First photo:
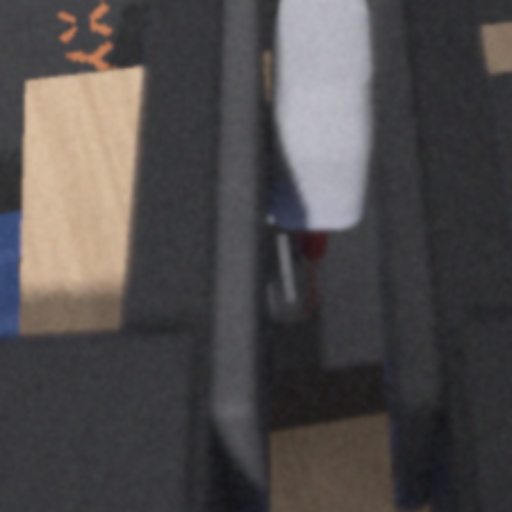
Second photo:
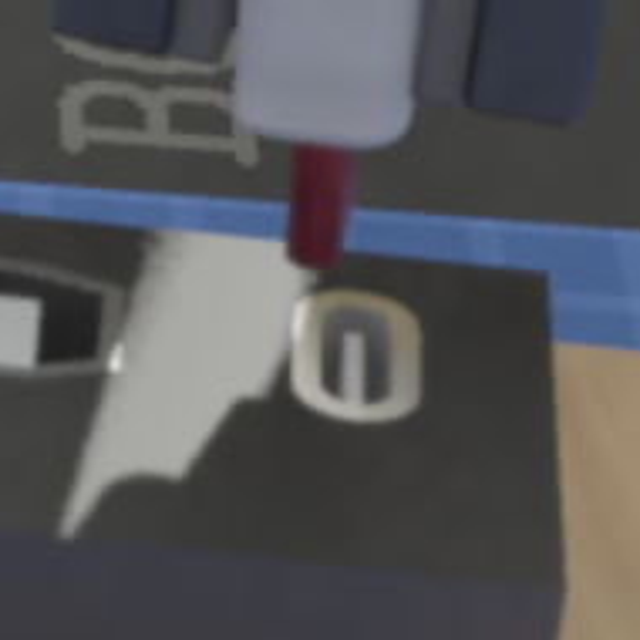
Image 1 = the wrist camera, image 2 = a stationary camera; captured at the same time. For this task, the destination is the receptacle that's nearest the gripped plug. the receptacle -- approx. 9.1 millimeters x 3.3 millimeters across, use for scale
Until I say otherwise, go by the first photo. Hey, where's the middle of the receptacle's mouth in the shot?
[286, 263]

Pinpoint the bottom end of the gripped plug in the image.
[311, 219]

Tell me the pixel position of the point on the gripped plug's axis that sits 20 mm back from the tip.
[322, 73]

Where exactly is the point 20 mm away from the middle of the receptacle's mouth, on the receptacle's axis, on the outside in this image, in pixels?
[278, 134]

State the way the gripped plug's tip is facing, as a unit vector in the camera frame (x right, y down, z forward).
[-0.09, 0.68, 0.72]

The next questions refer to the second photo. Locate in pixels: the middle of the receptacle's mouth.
[356, 355]

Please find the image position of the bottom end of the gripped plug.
[319, 228]

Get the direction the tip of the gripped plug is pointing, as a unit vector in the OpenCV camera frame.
[-0.08, 0.82, 0.57]

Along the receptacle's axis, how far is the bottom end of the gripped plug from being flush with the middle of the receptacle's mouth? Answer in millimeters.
6.3 mm

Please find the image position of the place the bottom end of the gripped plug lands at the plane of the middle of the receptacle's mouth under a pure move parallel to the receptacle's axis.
[302, 352]

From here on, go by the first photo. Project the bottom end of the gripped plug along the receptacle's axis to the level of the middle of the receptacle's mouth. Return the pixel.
[312, 256]

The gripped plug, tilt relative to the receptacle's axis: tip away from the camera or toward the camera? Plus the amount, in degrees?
Toward, 1.1°

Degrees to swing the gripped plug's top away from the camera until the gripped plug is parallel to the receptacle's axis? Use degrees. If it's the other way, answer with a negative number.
-1.1

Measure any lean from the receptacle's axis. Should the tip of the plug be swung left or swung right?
It should be swung right.

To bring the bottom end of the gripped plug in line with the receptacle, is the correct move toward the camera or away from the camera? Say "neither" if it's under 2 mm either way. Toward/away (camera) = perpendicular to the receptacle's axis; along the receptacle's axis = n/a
neither

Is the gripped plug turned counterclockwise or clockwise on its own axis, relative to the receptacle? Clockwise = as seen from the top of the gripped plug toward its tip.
Clockwise

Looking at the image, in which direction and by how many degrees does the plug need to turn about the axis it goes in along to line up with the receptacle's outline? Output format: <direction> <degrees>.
counterclockwise 6.5
